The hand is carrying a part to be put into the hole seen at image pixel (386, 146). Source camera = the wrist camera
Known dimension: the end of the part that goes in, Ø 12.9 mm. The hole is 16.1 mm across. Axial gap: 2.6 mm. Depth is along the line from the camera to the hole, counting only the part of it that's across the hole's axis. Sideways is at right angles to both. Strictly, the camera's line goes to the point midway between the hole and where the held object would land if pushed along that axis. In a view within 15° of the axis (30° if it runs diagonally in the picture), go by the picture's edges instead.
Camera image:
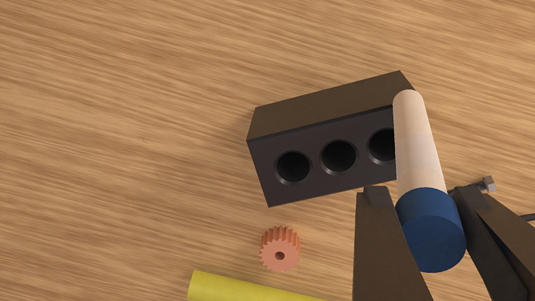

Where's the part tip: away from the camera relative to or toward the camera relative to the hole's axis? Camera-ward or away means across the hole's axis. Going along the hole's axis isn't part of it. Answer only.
toward
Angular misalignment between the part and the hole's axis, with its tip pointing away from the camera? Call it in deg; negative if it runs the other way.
+5.0
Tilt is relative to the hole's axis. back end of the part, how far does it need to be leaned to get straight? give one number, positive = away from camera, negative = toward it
+5.0°
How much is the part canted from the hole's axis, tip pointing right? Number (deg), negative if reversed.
+7.5
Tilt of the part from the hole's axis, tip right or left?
right
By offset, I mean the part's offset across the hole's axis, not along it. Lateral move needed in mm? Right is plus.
-17.0 mm
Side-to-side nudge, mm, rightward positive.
-17.0 mm
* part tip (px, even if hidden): [407, 103]
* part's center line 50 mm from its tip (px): [414, 146]
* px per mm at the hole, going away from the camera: 2.0
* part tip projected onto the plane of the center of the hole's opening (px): [406, 101]
